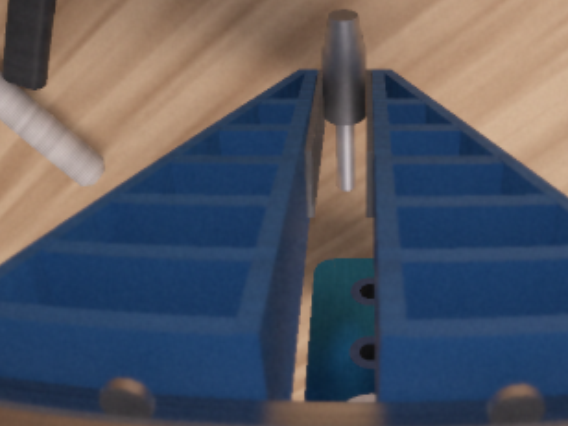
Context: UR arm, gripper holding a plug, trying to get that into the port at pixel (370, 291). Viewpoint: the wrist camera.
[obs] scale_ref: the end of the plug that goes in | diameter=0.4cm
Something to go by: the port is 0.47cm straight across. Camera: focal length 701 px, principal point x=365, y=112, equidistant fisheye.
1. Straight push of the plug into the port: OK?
Not yet. Shift the plug 5.0 mm right and 8.3 mm to the near side. Then push it straight in.
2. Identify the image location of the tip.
x=346, y=187
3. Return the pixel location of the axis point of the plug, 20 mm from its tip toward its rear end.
x=344, y=105
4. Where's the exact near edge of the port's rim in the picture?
x=370, y=298
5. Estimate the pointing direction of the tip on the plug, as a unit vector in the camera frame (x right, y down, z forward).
[0.00, 0.86, 0.51]
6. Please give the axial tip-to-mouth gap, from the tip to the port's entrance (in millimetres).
22.9 mm
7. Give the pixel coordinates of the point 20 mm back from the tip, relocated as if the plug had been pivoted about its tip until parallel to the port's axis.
x=344, y=105
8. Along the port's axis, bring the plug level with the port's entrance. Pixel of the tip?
x=348, y=266
